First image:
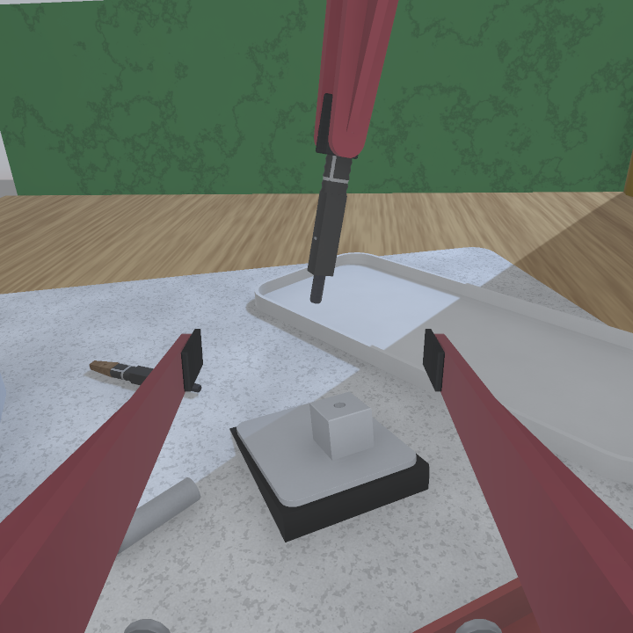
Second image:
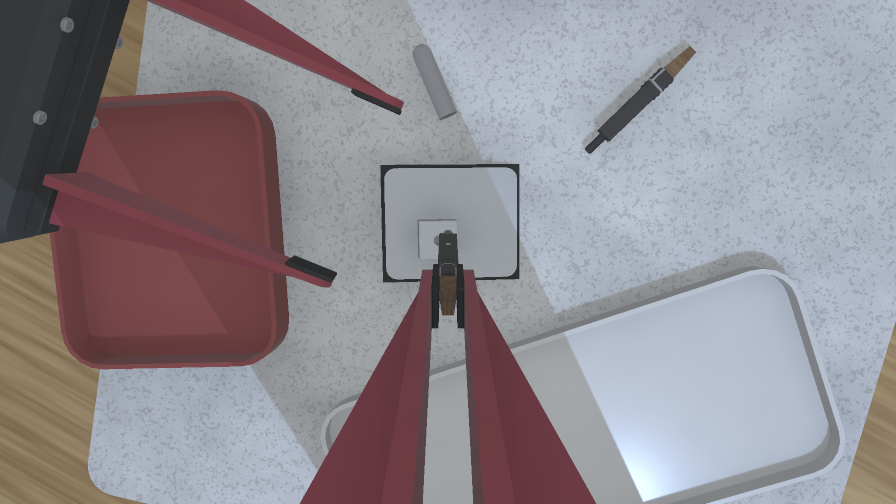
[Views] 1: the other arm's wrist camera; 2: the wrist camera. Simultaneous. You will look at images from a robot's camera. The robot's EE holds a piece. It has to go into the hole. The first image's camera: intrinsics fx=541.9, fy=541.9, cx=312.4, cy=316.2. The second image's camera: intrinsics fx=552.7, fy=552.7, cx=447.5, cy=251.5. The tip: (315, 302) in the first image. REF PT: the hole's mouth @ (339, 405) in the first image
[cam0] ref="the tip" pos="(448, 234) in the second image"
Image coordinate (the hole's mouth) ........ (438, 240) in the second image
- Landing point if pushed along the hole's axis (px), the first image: (325, 408)
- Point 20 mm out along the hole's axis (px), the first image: (335, 358)
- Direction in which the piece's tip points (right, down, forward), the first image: [-0.16, 0.94, 0.29]

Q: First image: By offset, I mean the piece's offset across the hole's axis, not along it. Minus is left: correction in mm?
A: 6 mm
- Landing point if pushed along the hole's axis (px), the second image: (439, 227)
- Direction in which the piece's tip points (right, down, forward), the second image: [0.00, -0.33, 0.94]
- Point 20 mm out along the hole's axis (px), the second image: (442, 244)

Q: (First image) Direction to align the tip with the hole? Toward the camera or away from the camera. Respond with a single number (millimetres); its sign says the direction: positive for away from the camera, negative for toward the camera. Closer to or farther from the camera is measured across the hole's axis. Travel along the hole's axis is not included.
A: 2

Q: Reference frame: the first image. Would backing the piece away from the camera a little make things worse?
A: No
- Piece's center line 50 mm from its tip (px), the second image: (448, 282)
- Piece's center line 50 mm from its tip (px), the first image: (338, 164)
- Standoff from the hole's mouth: 44 mm
